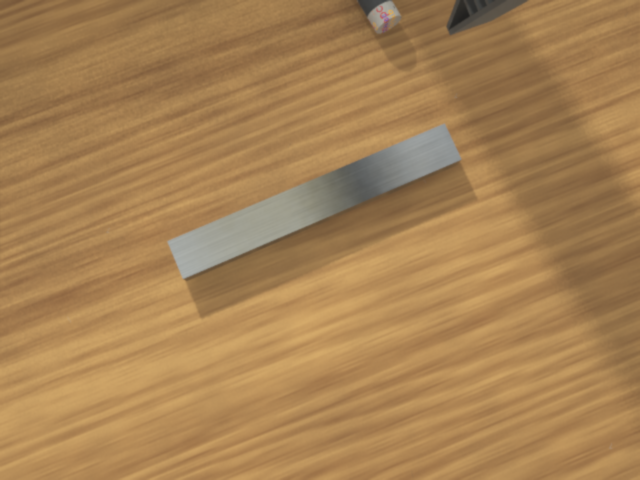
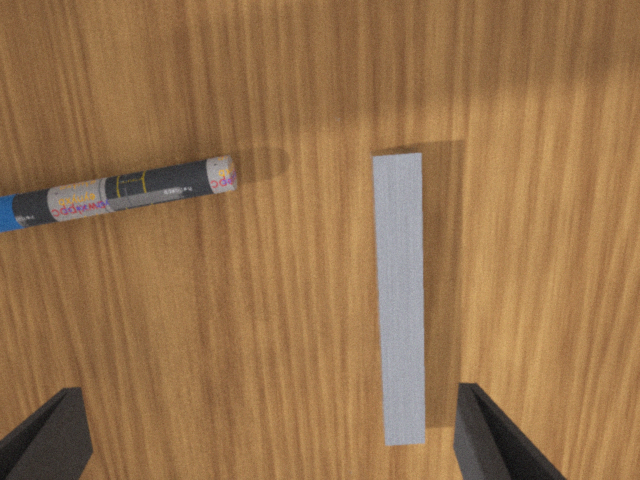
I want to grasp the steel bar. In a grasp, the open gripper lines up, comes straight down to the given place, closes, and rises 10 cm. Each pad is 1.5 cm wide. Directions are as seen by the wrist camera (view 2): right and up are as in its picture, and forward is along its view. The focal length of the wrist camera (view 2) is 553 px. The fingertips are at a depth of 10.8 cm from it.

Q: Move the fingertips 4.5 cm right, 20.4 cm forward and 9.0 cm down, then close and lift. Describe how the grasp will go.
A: The fingers miss it, and close on air.

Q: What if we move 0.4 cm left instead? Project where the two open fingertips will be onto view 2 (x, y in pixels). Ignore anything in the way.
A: (67, 420) and (436, 415)

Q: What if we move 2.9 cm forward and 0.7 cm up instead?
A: (136, 354) and (427, 350)
